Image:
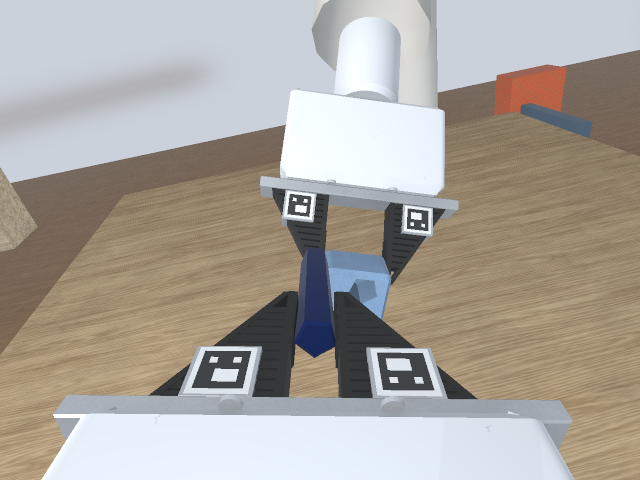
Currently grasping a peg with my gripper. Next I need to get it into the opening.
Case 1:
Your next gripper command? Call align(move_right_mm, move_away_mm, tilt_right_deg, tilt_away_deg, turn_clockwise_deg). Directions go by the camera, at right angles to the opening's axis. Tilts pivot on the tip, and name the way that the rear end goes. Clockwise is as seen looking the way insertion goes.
align(21.3, 21.7, -2, 6, 2)
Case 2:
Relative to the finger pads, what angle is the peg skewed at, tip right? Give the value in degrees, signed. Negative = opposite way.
-1
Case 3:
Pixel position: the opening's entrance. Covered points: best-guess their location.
[363, 290]
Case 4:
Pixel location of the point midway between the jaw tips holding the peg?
[316, 302]
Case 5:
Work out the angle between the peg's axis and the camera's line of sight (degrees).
19°
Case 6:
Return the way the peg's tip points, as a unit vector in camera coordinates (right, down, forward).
[-0.02, -0.28, 0.96]
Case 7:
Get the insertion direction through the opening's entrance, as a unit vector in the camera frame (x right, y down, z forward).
[0.00, -0.38, 0.93]
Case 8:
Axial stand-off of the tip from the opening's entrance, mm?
3.8 mm
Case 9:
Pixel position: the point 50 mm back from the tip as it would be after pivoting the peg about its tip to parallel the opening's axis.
[313, 320]
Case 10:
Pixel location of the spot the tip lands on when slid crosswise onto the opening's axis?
[364, 294]
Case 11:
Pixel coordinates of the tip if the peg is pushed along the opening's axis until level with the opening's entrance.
[315, 255]
